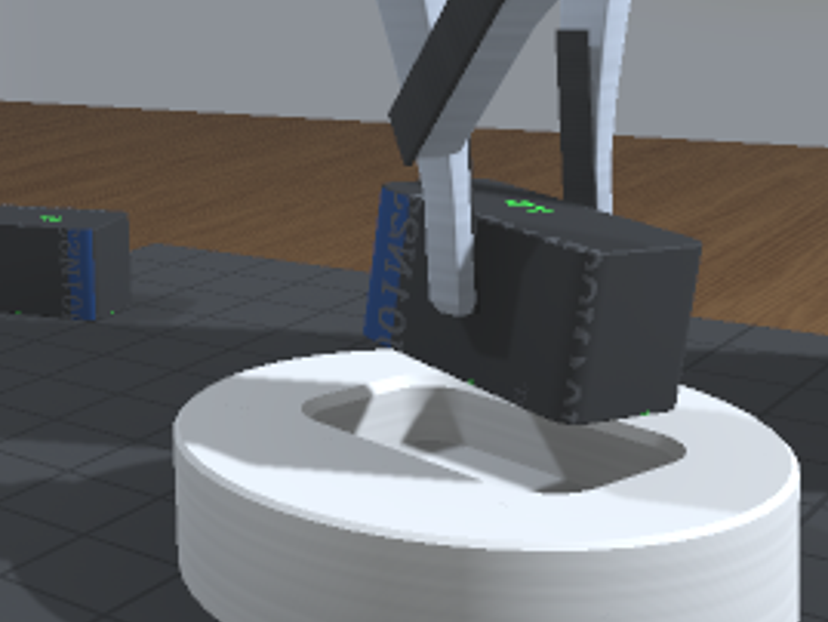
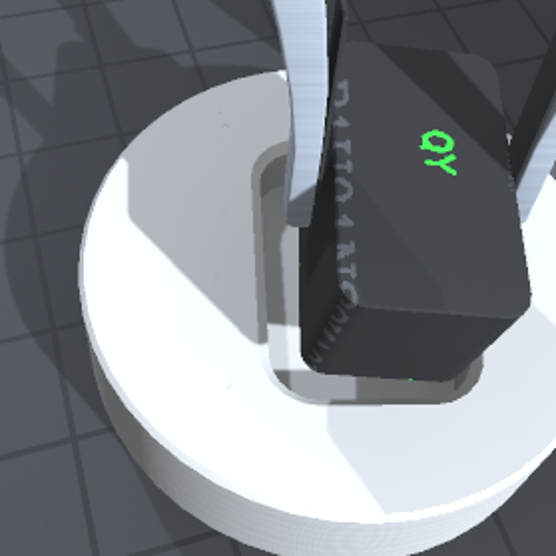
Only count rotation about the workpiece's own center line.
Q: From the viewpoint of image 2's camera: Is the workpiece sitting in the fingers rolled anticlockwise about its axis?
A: No
